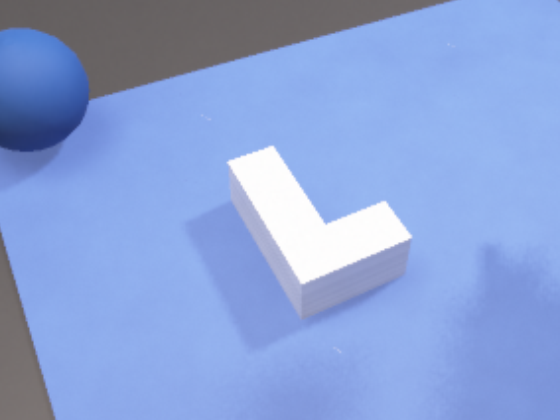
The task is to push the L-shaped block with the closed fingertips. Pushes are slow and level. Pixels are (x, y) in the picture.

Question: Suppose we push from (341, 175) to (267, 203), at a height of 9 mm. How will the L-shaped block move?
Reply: It slides, and turns counterclockwise by about 20° (seen from above).
